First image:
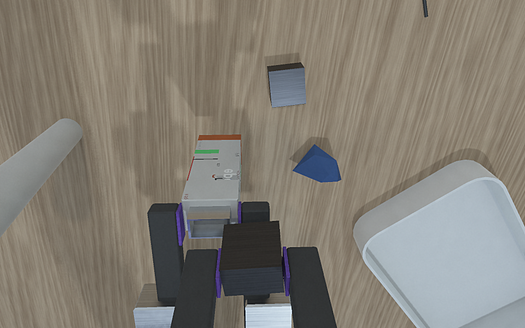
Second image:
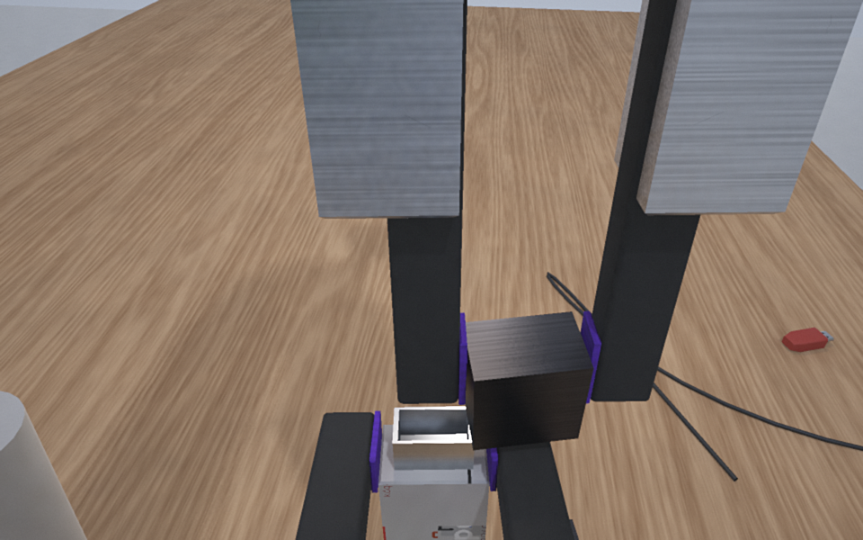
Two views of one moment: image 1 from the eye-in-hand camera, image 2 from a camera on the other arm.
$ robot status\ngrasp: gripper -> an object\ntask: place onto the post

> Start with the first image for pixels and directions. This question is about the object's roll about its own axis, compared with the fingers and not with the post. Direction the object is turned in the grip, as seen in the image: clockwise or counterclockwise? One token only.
counterclockwise
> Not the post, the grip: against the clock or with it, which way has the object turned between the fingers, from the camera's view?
against
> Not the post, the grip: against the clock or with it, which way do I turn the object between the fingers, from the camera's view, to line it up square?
with
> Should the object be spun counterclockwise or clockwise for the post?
Clockwise
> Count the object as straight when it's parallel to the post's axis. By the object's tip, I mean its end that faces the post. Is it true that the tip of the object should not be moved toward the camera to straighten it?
Yes
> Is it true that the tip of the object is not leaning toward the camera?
No
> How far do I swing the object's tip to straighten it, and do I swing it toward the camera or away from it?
7°, away from the camera
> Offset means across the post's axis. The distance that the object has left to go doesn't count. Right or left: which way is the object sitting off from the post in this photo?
right
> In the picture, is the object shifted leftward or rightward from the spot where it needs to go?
It's shifted rightward.
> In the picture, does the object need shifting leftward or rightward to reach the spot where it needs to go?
It needs shifting leftward.
